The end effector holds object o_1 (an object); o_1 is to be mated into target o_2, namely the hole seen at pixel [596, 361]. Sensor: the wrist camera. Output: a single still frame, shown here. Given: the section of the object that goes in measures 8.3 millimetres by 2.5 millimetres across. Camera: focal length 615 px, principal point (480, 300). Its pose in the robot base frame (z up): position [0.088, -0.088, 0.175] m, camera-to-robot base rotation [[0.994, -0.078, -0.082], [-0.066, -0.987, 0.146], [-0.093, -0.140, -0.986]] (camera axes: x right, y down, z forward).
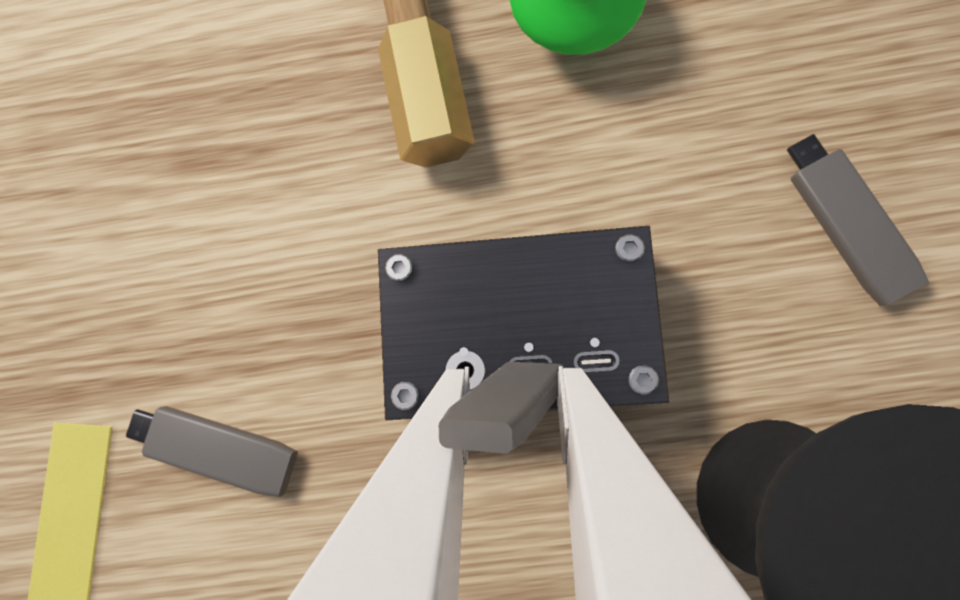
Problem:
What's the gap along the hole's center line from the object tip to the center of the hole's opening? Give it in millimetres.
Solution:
Hard to tell from nearly end-on: roughly 0 to 5 mm. A look from the side would help.
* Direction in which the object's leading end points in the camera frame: [0.32, -0.12, 0.94]

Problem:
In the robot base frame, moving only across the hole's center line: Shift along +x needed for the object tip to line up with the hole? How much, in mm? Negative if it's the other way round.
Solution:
12.6
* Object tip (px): (542, 367)

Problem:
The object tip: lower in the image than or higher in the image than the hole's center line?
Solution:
Lower

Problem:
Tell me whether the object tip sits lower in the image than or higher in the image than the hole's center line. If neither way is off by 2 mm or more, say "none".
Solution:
none
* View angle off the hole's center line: 6°

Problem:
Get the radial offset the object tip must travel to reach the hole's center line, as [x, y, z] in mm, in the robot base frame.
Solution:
[12.6, 0.7, 0.0]
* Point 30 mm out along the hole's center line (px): (611, 354)

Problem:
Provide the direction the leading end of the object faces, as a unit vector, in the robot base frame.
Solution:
[0.25, 0.24, -0.94]

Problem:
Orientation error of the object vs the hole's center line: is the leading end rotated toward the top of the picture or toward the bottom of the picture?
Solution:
Up

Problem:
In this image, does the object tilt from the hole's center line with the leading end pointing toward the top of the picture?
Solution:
Yes
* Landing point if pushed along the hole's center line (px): (542, 367)

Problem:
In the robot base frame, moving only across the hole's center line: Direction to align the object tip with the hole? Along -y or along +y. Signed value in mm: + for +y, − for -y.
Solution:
0.7

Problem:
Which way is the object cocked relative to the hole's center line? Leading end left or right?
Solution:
Right

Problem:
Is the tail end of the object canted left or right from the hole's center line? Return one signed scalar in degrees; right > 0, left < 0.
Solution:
-13
